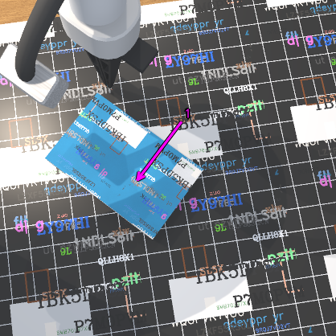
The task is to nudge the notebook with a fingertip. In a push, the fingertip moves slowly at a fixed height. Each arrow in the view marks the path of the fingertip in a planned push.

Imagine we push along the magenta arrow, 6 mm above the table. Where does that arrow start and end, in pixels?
From (180, 122) to (137, 179)

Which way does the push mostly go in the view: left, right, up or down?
down

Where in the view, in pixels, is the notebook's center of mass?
(124, 165)

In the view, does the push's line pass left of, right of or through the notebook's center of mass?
Right of it

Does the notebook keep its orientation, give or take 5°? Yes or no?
No
